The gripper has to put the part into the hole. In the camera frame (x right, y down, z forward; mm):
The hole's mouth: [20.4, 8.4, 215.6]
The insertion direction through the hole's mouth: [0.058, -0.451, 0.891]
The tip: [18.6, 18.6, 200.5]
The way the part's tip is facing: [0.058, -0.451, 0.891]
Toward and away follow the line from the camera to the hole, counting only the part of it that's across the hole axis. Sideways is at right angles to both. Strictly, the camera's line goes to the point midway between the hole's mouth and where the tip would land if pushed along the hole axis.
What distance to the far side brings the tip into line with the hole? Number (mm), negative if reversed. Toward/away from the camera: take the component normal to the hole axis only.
-2.2

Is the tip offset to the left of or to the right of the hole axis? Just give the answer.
Left

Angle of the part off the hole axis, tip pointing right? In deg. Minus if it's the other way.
0
